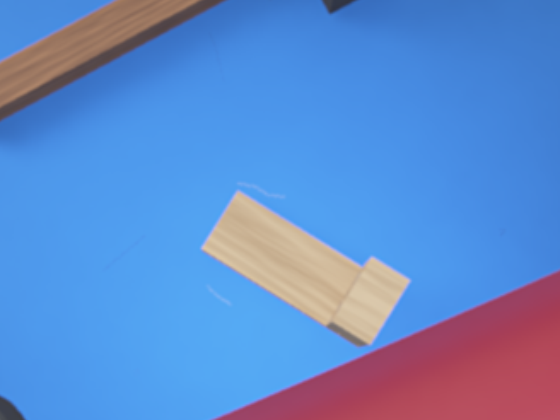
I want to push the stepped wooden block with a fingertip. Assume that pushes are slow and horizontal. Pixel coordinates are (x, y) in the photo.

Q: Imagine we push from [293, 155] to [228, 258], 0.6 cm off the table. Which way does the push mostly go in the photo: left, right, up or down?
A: down

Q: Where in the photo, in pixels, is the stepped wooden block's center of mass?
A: [326, 284]

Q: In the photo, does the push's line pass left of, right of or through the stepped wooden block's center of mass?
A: Left of it

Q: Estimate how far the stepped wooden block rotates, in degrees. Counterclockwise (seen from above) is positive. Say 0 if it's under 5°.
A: 34
